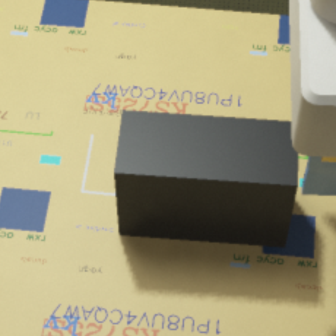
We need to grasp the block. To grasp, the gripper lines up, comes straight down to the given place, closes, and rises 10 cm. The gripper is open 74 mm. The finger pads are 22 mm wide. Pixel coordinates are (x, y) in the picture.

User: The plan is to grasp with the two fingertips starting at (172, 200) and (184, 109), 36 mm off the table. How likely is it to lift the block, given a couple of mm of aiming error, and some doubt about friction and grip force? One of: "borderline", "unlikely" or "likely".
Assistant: unlikely
